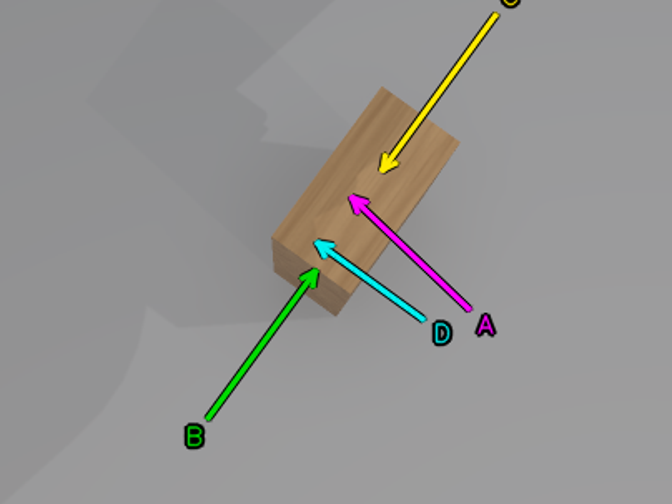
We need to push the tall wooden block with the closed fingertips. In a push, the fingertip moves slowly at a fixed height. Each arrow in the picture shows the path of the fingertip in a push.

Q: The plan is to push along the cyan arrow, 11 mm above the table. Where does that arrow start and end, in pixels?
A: From (423, 319) to (317, 243)

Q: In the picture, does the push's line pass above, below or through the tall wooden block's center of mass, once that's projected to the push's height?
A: Below it

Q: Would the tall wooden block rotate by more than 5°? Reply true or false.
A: true
